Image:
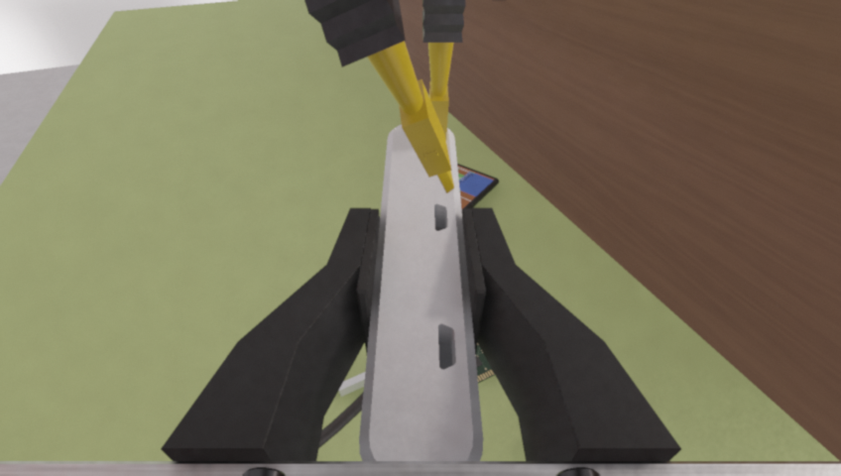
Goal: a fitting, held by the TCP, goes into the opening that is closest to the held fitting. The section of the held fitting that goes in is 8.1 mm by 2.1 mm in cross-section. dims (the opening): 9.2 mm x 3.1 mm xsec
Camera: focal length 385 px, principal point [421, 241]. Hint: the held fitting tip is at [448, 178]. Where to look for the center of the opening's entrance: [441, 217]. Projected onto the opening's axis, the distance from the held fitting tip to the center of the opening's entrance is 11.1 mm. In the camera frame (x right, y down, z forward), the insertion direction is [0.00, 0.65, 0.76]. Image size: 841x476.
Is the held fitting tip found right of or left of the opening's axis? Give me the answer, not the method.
Right
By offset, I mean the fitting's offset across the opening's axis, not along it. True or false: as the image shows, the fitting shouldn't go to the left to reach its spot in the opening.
False
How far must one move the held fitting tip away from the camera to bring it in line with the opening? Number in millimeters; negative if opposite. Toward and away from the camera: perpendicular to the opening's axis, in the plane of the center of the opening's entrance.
-1
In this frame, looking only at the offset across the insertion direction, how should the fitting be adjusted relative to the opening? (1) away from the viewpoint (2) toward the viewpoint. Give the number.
2
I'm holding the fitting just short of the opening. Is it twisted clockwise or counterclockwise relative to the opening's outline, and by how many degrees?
Counterclockwise, 5 degrees.
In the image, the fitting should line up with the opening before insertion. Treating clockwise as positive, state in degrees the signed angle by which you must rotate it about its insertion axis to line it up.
+5°
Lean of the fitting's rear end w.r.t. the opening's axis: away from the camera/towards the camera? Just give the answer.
Towards
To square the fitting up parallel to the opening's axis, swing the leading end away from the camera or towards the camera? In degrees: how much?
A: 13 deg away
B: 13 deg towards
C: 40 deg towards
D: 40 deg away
B
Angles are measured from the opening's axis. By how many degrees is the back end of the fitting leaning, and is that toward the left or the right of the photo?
19°, toward the left.
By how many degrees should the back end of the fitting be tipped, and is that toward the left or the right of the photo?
19°, toward the right.
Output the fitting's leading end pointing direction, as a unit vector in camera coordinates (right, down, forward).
[0.34, 0.45, 0.82]
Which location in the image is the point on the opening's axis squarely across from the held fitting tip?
[442, 182]
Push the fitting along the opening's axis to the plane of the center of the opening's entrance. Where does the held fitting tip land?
[446, 213]
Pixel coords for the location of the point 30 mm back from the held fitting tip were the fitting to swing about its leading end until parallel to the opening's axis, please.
[458, 39]
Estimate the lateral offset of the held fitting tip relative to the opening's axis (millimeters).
2 mm
